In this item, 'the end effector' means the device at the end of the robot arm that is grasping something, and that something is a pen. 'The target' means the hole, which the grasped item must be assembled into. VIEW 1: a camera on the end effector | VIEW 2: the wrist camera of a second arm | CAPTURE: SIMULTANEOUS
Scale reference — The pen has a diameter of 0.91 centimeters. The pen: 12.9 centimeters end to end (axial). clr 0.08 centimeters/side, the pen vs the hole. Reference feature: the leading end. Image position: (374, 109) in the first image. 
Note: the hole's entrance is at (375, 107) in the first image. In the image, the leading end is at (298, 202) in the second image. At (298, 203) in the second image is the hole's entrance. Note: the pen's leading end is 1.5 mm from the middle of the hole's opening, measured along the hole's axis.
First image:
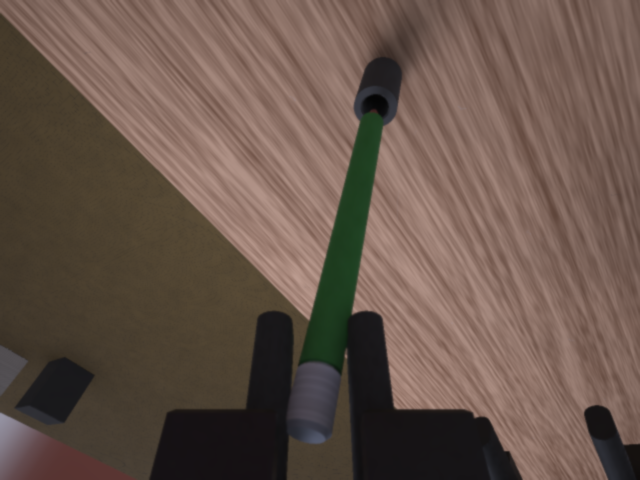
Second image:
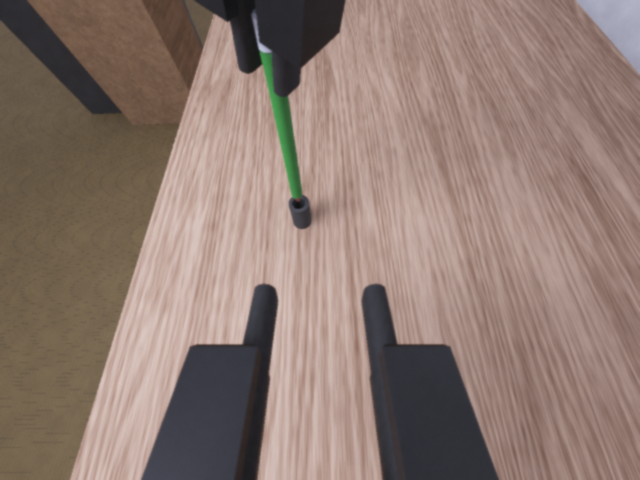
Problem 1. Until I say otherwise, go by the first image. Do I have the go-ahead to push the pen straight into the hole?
Yes. It's lined up and straight, so push it straight in.
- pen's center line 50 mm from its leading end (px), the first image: (359, 181)
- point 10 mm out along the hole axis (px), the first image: (372, 119)
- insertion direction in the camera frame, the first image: [0.20, -0.68, 0.70]
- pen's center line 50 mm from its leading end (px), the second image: (290, 159)
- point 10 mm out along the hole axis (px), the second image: (297, 196)
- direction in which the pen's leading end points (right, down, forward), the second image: [0.02, 0.41, 0.91]
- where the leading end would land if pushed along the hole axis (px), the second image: (298, 203)
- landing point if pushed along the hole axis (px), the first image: (375, 107)
